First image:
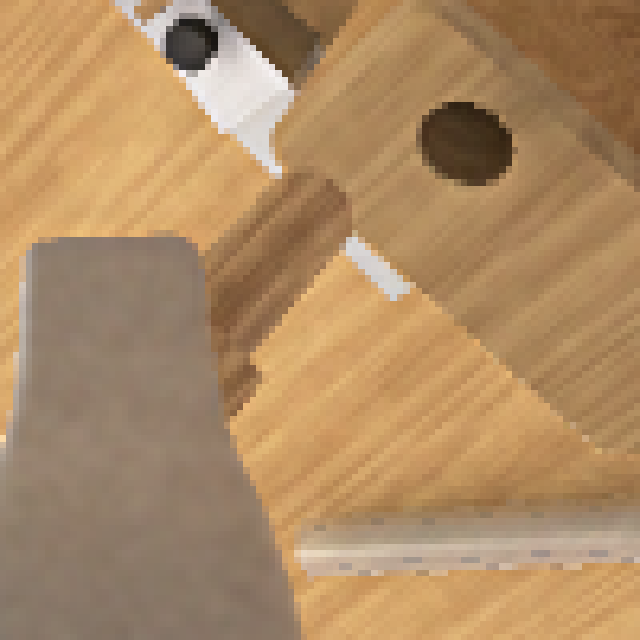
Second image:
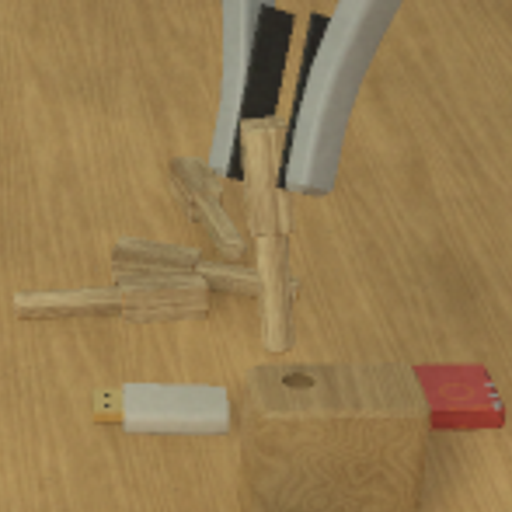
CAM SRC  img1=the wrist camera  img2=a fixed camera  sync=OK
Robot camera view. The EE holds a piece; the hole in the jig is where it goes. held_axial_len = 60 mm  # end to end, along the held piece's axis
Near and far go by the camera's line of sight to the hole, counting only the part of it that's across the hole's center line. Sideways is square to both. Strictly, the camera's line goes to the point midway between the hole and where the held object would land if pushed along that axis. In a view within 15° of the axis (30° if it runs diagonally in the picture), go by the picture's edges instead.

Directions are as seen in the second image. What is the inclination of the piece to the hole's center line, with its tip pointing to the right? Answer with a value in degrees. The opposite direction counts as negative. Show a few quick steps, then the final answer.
Tip at x=278, y=349
50 mm back along its center line: x=266, y=162
If it were straight, that would be at x=292, y=170
The difference has a component of 26.3 px to the left
At about 3.99 px/mm, that's 26.3 / 3.99 = 6.6 mm
Its rear end leans asin(6.6 / 50) = 8° that way, so its tip points to the right
Answer: 8
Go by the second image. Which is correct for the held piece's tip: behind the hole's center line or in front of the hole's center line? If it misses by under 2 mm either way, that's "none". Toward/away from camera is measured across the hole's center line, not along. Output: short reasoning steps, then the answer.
The second image: tip at x=278, y=349, hole at x=298, y=380
The first image: tip at x=312, y=208, hole at x=465, y=145
Let g be the gap along the axis, d the offset away from the second image's camera, and s the offset to the right in the second image
s ≈ -5.9 mm
In the second image it looks 7.4 mm out along the axis: 0.88 g + 0.48 d = 7.4
In the first image it looks 11.5 mm out along the axis: 0.58 g - 0.73 d + 0.37 s = 11.5
Solving: g = 13.0 mm, d = -8.4 mm
Answer: In front
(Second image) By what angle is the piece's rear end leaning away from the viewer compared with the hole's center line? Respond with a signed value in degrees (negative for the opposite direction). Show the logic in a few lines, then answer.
If it were straight, the piece would be seen about 62° from end-on
It's seen about 68° from end-on
Its rear end leans 68 - 62 = 6° away from the viewer, so its tip points toward the viewer
Answer: 6
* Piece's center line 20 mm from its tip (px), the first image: x=232, y=298
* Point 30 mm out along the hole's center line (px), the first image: x=362, y=329
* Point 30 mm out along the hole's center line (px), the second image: x=307, y=277
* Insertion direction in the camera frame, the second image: [-0.07, 0.77, 0.63]
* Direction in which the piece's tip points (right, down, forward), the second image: [0.06, 0.84, 0.54]
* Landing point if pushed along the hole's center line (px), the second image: x=275, y=393
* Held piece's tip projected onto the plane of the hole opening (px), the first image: x=359, y=134
